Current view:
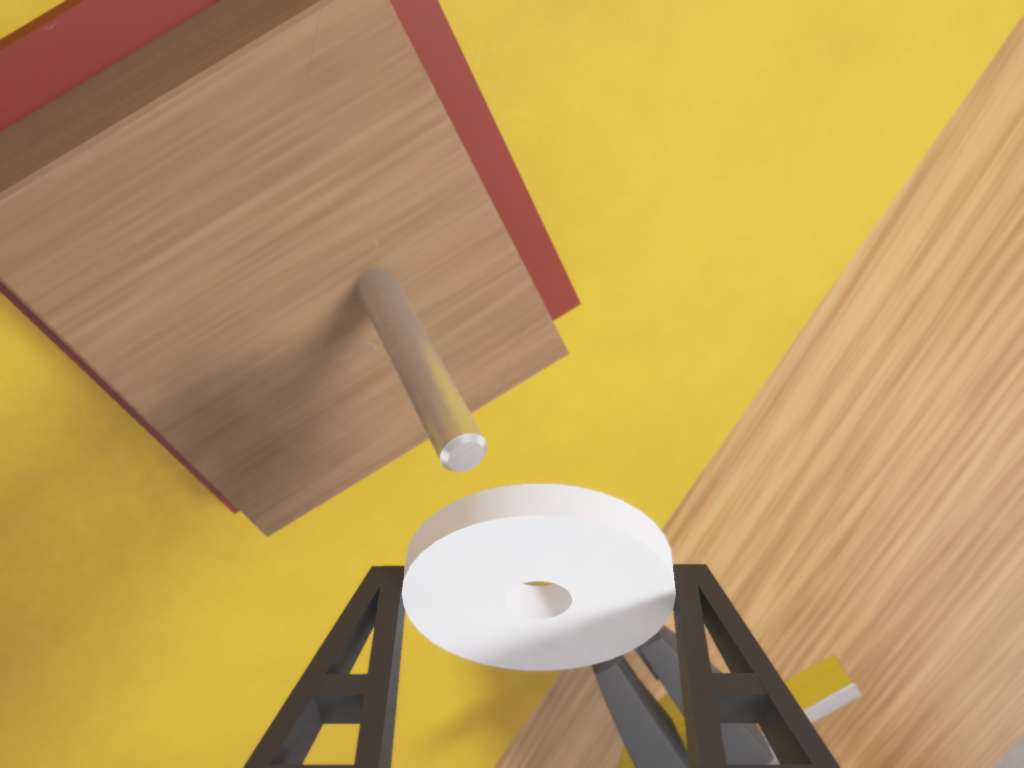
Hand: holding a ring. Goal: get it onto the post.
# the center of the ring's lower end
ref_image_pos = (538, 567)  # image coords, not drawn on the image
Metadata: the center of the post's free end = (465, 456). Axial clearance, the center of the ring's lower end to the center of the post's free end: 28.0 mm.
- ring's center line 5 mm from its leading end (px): (538, 600)
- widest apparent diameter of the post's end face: 38 px
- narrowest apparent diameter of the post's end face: 26 px
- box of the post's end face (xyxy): [447, 441, 483, 471]
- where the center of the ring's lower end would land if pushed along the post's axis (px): (466, 433)
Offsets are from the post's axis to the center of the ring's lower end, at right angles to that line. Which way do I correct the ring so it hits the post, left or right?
left
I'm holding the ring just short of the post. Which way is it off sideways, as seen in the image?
Right.
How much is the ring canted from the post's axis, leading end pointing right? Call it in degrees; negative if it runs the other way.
23
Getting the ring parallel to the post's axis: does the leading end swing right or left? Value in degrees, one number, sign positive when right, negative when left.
-23
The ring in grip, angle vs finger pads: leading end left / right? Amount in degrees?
0°
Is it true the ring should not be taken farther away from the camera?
No
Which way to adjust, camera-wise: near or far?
Far.
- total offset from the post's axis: 4.7 mm
